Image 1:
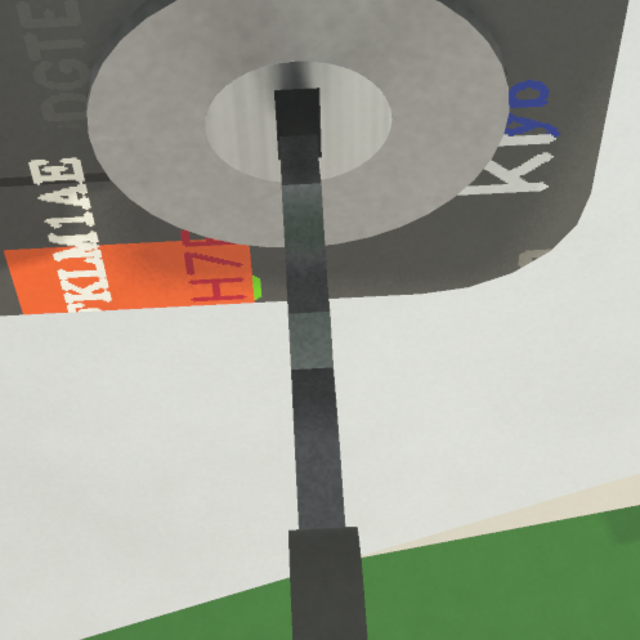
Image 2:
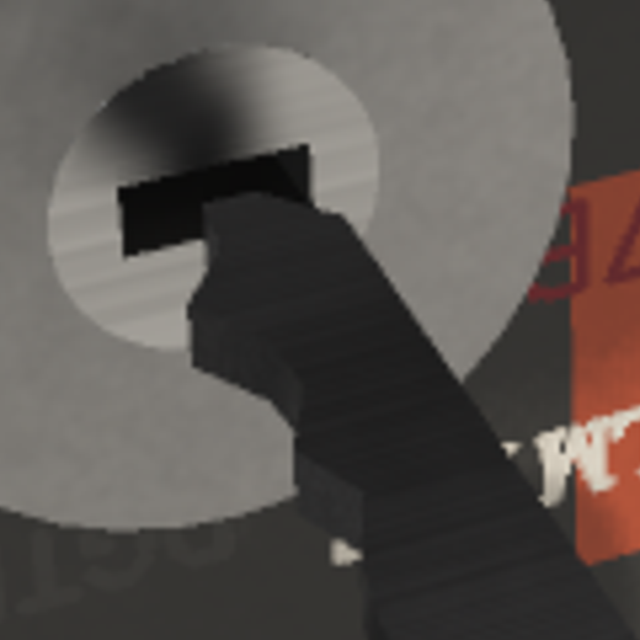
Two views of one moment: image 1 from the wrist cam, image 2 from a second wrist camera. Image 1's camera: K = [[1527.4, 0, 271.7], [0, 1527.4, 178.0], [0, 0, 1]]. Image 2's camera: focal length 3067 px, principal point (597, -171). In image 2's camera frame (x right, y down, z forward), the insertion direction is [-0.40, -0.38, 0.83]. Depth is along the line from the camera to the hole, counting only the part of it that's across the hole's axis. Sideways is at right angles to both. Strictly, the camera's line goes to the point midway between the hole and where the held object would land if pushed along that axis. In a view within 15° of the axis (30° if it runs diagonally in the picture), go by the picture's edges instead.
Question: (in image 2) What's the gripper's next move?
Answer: It's lined up and straight, so push it straight in.

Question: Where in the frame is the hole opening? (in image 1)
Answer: (298, 124)

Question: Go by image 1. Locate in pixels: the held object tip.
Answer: (298, 145)

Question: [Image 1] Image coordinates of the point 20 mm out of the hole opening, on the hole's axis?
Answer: (312, 371)

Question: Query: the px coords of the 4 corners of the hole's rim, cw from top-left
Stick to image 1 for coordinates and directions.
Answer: (273, 89), (319, 87), (321, 157), (278, 159)

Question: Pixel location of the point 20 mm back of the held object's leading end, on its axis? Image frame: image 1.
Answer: (313, 398)

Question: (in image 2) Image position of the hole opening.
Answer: (216, 199)

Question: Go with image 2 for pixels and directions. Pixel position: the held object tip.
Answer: (230, 227)

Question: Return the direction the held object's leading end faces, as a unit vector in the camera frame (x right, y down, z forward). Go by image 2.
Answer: [-0.40, -0.38, 0.83]

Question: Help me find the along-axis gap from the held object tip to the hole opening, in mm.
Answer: 2.0

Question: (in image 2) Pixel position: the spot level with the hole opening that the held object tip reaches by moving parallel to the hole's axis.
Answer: (214, 202)

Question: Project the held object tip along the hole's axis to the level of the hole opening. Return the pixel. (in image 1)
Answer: (297, 123)

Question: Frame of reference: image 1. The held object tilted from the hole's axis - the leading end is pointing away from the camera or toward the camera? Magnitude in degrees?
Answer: 0.0°
